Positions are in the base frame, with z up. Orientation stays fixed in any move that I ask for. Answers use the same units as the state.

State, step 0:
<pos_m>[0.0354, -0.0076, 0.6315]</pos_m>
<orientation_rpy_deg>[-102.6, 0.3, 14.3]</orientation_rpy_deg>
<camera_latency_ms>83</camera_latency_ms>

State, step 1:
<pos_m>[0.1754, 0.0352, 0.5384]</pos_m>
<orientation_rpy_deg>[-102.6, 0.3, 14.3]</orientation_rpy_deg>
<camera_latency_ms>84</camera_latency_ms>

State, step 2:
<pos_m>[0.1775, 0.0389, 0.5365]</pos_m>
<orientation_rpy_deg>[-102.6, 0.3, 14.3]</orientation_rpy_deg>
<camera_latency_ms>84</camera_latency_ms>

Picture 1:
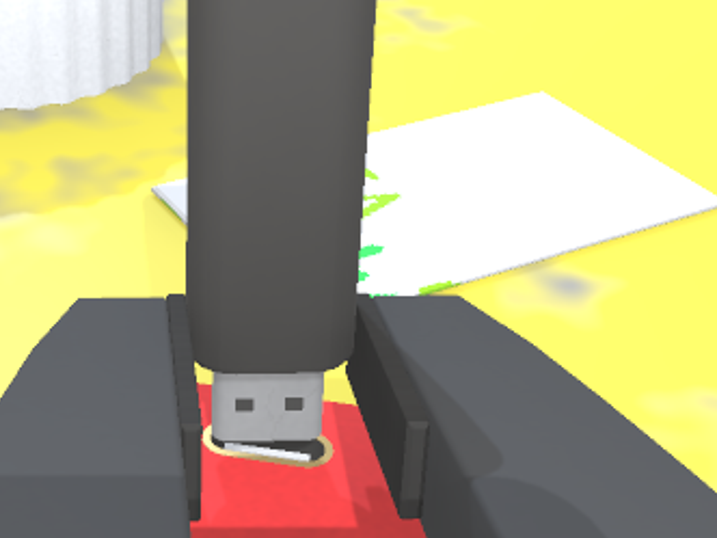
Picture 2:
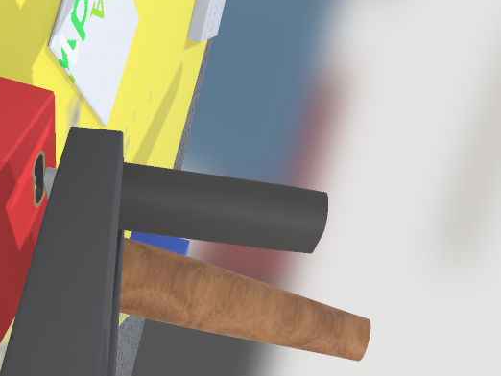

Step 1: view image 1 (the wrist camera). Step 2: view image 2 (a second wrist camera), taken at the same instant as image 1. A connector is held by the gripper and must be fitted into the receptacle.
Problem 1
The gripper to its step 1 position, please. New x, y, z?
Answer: [0.1754, 0.0352, 0.5384]
